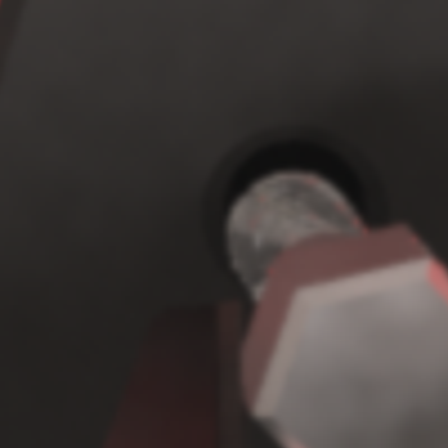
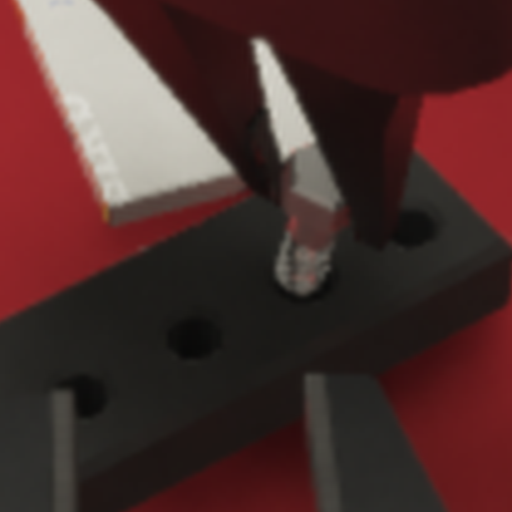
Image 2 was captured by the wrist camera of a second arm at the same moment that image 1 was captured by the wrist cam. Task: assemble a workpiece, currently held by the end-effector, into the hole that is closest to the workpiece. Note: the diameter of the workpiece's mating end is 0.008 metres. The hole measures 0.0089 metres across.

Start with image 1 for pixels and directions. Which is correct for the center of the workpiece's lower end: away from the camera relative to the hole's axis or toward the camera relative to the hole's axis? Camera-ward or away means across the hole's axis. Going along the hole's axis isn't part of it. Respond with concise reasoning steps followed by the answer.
Image 1: tip at (289, 232), hole at (295, 215)
Image 2: tip at (299, 274), hole at (303, 276)
Let g be the gap along the axis, d the offset away from image 1's camera, and s the offset to the right in image 1
s ≈ -0.4 mm
In image 1 it looks 1.0 mm out along the axis: 0.34 g + 0.94 d = 1.0
In image 2 it looks 0.3 mm out along the axis: 0.67 g - 0.61 d - 0.43 s = 0.3
Solving: g = 0.9 mm, d = 0.7 mm
Answer: away
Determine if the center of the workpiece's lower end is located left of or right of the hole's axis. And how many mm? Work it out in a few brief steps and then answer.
Tip at (289, 232), hole at (295, 215)
Gap along the axis ≈ 0.9 mm
Pushed straight in, it lands at (289, 227)
Its miss has a component of 5.8 px left
Scale that way ≈ 16.15 px/mm
Offset = 5.8 / 16.15 = 0.4 mm
Answer: left, 0.4 mm
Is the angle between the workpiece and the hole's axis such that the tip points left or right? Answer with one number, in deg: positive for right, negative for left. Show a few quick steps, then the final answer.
Tip at (289, 232)
20 mm back along its center line: (360, 345)
If it were straight, that would be at (289, 360)
The difference has a component of 71.6 px right
At about 18.23 px/mm, that's 71.6 / 18.23 = 3.9 mm
Its tail end leans asin(3.9 / 20) = 11° that way, so its tip points left
Answer: -11
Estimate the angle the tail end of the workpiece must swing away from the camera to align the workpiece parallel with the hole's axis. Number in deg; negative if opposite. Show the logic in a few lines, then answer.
Tip at (289, 232)
20 mm back along its center line: (360, 345)
If it were straight, that would be at (289, 360)
The difference has a component of 12.1 px toward the camera
At about 16.76 px/mm, that's 12.1 / 16.76 = 0.7 mm
Its tail end leans asin(0.7 / 20) = 2° that way, so its tip points away from the camera
Answer: 2
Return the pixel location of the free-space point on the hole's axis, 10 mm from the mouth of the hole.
(295, 274)
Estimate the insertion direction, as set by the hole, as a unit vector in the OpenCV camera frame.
[-0.05, -0.44, 0.89]
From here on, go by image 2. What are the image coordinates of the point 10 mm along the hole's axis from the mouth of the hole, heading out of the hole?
(304, 233)
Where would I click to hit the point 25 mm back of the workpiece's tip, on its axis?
(329, 175)
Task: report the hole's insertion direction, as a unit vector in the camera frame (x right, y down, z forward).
[0.01, 0.57, 0.82]
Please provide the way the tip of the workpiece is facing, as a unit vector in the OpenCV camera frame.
[-0.17, 0.49, 0.86]
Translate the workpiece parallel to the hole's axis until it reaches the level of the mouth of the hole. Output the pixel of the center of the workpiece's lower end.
(299, 278)
